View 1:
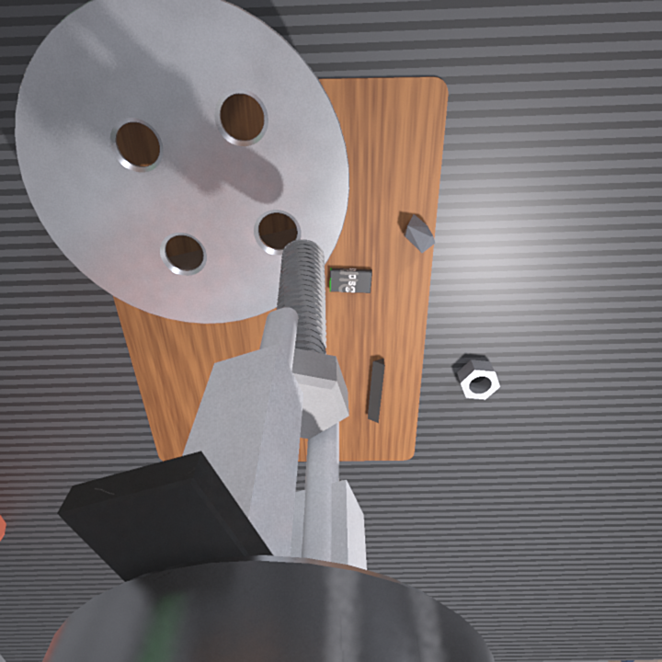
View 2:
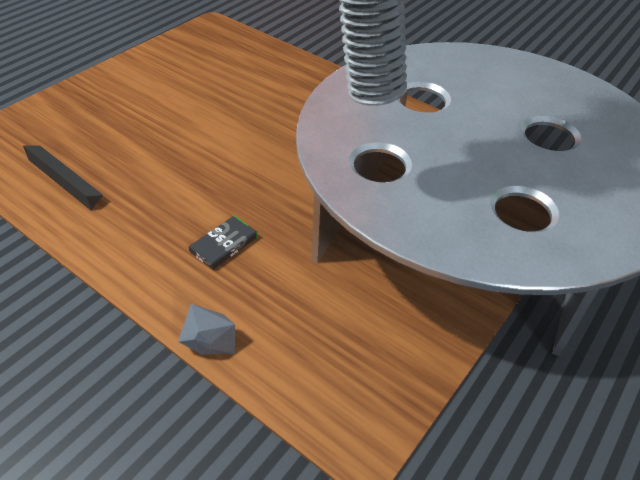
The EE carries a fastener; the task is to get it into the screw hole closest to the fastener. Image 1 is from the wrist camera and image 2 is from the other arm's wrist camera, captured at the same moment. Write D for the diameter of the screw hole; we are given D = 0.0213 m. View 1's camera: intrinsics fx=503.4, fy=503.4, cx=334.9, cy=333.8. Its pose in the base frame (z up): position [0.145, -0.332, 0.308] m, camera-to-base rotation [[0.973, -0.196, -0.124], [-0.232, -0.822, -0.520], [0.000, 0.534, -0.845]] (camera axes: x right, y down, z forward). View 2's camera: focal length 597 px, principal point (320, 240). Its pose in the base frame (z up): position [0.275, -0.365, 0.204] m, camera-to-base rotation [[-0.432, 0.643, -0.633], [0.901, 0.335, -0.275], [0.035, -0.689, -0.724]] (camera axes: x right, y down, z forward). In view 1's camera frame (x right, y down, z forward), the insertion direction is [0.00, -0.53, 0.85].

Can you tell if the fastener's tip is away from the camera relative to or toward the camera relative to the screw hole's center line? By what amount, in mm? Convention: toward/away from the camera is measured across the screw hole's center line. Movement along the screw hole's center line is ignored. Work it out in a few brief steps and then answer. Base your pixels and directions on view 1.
View 1: tip at (303, 256), screw hole at (277, 232)
View 2: tip at (377, 92), screw hole at (380, 161)
Let g be the gap along the axis, d the offset away from view 1's camera, and s the offset to the right in view 1
s ≈ 14.6 mm
In view 1 it looks 7.0 mm out along the axis: 0.37 g + 0.93 d - 0.07 s = 7.0
In view 2 it looks 22.6 mm out along the axis: 0.78 g + 0.43 d - 0.45 s = 22.6
Solving: g = 41.8 mm, d = -8.0 mm
Final answer: 8.0 mm toward
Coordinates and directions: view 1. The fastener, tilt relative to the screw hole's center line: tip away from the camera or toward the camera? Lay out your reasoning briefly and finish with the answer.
Tip at (303, 256)
50 mm back along its center line: (300, 330)
If it were straight, that would be at (296, 311)
The difference has a component of 19.9 px away from the camera
At about 2.27 px/mm, that's 19.9 / 2.27 = 8.8 mm
Its tail end leans asin(8.8 / 50) = 10° that way, so its tip points toward the camera
Final answer: Toward
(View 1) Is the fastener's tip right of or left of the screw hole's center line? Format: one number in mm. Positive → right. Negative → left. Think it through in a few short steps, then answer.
Tip at (303, 256), screw hole at (277, 232)
Gap along the axis ≈ 41.8 mm
Pushed straight in, it lands at (307, 224)
Its miss has a component of 27.8 px right
Scale that way ≈ 1.91 px/mm
Offset = 27.8 / 1.91 = 14.6 mm
Final answer: 14.6
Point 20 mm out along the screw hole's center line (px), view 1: (273, 247)
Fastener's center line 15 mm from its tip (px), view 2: (374, 49)
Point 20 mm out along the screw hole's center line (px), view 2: (386, 120)
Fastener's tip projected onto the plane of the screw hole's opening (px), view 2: (366, 186)
